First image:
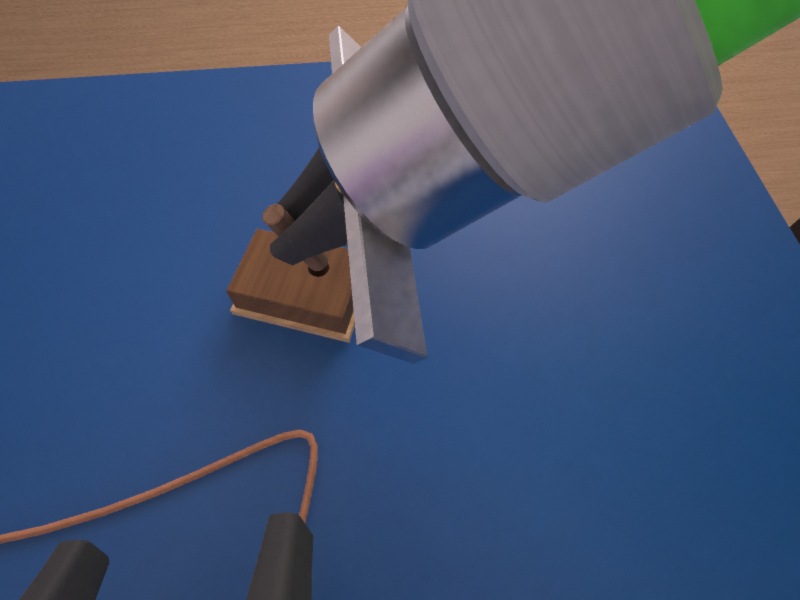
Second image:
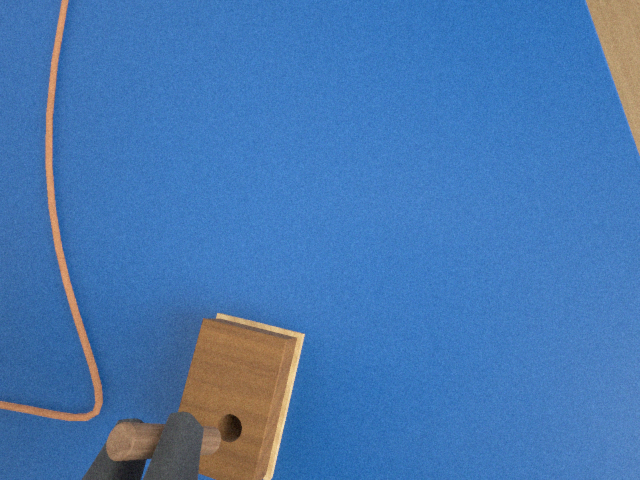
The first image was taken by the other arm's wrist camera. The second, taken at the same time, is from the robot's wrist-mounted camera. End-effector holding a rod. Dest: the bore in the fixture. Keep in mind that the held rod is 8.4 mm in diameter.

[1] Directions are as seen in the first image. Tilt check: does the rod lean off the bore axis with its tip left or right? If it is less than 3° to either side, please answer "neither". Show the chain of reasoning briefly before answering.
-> Tip at [319, 262]
30 mm back along its center line: [286, 228]
If it were straight, that would be at [308, 217]
The difference has a component of 24.0 px left
At about 2.75 px/mm, that's 24.0 / 2.75 = 8.7 mm
Its back end leans asin(8.7 / 30) = 17° that way, so its tip points right
Answer: Right
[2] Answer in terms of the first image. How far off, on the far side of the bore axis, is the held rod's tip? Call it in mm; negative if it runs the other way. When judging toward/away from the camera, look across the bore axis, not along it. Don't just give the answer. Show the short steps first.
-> The first image: tip at [319, 262], bore at [318, 267]
The second image: tip at [210, 440], bore at [229, 428]
Let g be the gap along the axis, d the offset away from the first image's camera, and s the offset to the right in the first image
s ≈ 0.7 mm
In the first image it looks 2.2 mm out along the axis: 0.55 g + 0.83 d = 2.2
In the second image it looks 6.9 mm out along the axis: 0.45 g - 0.86 d + 0.25 s = 6.9
Solving: g = 8.8 mm, d = -3.2 mm
Answer: -3.2
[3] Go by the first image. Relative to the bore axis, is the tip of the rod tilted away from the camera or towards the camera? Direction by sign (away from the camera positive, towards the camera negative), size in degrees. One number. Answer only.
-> 3
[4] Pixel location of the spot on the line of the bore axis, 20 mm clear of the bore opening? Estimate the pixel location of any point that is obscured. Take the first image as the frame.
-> [312, 241]
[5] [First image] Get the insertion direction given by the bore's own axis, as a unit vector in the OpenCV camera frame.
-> [-0.01, 0.48, 0.88]
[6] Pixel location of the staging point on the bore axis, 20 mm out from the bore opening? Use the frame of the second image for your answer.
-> [202, 446]
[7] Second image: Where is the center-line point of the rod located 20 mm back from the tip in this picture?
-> [172, 440]
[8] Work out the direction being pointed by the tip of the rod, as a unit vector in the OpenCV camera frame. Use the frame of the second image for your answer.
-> [0.29, 0.44, 0.85]
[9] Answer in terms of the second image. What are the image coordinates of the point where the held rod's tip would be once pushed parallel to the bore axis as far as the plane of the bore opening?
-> [221, 432]
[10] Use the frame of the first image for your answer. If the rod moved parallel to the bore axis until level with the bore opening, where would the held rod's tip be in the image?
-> [321, 273]
